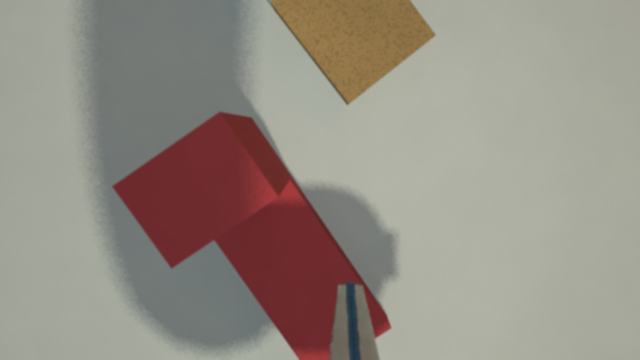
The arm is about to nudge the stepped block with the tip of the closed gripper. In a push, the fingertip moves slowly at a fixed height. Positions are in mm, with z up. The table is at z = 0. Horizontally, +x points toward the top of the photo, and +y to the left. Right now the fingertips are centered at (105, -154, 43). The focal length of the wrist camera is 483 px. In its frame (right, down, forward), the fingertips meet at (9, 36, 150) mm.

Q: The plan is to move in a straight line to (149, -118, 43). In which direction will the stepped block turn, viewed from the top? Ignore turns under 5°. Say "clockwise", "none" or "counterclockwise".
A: counterclockwise

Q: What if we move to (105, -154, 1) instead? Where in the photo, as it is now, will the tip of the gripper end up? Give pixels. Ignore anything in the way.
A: (343, 260)

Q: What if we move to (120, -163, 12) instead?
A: (371, 228)

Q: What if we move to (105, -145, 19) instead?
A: (321, 273)

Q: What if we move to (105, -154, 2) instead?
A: (343, 261)
